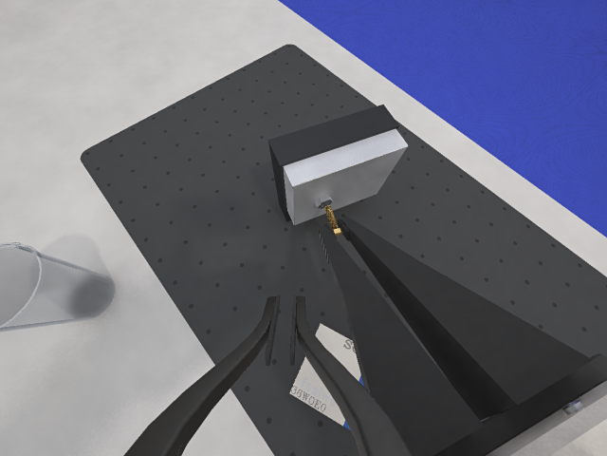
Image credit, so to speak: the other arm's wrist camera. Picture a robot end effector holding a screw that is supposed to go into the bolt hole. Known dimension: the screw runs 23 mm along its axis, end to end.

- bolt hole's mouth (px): [325, 204]
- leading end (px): [327, 206]
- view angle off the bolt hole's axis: 68 deg
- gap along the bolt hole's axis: 2.6 mm
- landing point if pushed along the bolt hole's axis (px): [326, 204]
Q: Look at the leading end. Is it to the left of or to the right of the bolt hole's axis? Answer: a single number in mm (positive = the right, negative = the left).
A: 0.9
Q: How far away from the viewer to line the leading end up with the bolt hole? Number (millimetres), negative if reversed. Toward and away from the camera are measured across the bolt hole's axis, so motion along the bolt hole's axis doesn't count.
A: 0.1
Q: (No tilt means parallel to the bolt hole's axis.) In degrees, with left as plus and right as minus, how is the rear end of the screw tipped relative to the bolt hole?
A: +7°
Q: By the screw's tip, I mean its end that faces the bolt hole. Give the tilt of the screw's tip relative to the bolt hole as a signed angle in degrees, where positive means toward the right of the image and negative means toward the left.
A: +7°
